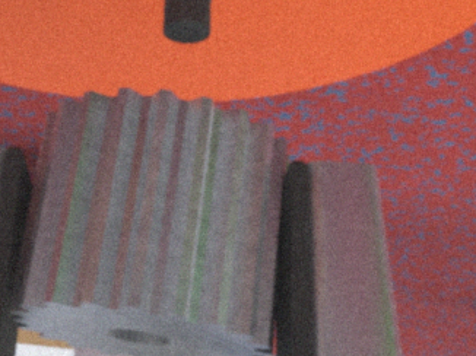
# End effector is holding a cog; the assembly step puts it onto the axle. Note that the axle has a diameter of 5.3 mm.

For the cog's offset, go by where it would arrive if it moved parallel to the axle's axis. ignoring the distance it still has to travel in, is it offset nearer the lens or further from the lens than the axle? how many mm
further from the lens, 4.0 mm
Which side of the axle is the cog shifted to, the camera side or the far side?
The far side, 4.0 mm.
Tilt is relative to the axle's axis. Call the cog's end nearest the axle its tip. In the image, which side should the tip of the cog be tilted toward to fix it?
Left
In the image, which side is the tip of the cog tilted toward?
Right
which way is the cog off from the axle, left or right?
left
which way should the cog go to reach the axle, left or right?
right
